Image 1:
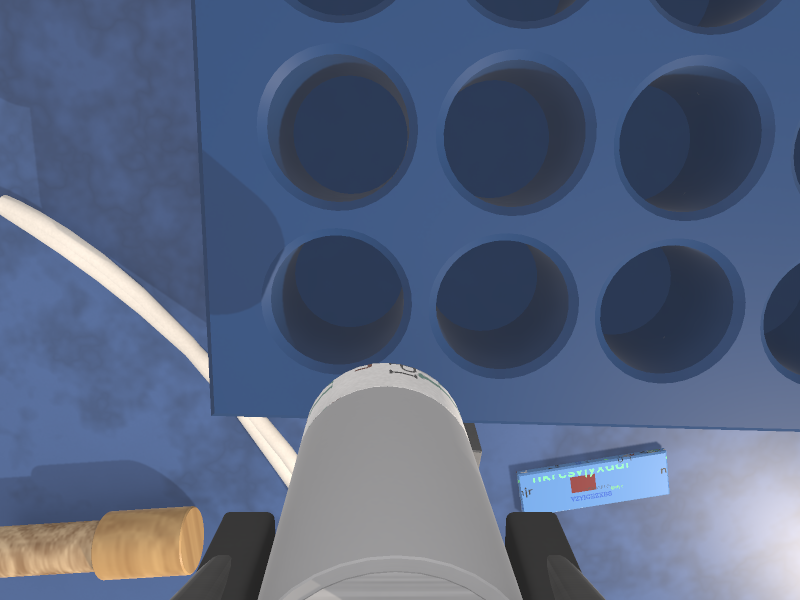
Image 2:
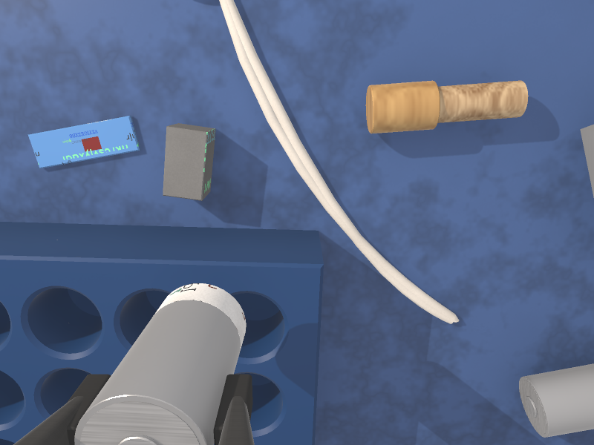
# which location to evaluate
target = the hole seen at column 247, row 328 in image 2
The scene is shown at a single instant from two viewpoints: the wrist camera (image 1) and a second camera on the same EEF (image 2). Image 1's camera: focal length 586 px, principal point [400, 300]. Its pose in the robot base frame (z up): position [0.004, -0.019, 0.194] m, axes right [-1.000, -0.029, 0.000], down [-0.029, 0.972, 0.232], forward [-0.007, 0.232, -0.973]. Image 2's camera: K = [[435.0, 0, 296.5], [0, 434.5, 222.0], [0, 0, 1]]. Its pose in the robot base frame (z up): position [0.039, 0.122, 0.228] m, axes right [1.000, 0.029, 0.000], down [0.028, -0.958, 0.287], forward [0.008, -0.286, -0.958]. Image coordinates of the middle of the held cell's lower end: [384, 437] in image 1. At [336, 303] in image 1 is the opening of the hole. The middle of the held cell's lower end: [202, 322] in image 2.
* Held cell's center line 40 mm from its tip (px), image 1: [388, 563]
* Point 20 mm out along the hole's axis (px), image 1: [327, 325]
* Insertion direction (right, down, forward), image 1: [0.00, -0.23, 0.97]
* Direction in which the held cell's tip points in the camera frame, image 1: [-0.04, -0.22, 0.97]
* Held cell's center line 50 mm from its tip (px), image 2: [156, 419]
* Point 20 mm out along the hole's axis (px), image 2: [242, 353]
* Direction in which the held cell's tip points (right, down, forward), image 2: [0.04, -0.30, 0.95]
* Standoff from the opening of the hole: 31.6 mm
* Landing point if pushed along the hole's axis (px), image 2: [217, 286]
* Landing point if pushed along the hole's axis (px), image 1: [387, 381]
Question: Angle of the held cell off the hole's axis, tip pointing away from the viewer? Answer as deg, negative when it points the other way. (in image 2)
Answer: -1
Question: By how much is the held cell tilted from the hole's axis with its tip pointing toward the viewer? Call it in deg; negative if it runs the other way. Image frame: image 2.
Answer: 1
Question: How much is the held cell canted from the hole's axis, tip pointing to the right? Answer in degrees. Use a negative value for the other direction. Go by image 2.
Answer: 2
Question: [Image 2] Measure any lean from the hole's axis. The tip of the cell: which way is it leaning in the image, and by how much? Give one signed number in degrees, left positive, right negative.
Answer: -2°
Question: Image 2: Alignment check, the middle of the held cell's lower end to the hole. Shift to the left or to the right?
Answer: Right
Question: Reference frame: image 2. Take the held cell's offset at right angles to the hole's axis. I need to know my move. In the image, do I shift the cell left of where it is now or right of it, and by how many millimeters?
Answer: Right of it, 18.4 mm
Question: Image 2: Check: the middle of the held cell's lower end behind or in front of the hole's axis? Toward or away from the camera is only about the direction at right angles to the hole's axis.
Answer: In front
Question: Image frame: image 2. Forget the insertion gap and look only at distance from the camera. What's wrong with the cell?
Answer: Too close to the camera.
